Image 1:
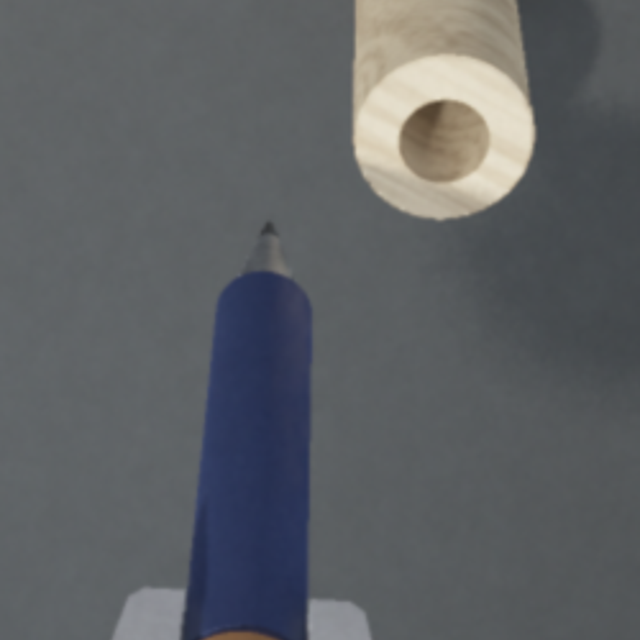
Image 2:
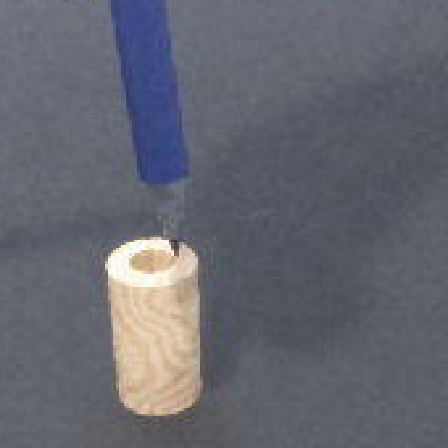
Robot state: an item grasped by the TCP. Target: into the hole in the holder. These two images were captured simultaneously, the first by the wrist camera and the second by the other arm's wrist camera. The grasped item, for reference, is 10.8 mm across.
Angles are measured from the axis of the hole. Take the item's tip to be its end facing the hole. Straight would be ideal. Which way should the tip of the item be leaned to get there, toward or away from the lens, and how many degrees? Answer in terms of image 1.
Toward the lens, 5°
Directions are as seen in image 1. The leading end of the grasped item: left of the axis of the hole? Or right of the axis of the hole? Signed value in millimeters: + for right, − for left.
-21.6
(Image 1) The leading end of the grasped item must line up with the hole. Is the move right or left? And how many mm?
Right, 21.6 mm
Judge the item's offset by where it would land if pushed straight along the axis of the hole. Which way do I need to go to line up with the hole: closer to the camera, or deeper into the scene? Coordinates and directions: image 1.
Closer to the camera.
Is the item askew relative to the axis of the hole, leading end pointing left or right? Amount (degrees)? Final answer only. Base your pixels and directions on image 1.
Left, 1°
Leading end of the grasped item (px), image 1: (269, 225)
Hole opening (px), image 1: (444, 141)
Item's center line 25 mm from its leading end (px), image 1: (263, 335)
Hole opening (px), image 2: (152, 261)
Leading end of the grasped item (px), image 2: (176, 255)
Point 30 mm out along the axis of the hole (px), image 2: (145, 151)
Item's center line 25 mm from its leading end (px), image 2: (161, 154)
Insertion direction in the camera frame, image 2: [0.00, 0.86, 0.50]
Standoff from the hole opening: 14.0 mm
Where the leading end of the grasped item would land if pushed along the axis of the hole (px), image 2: (179, 307)
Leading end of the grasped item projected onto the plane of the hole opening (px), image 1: (273, 163)
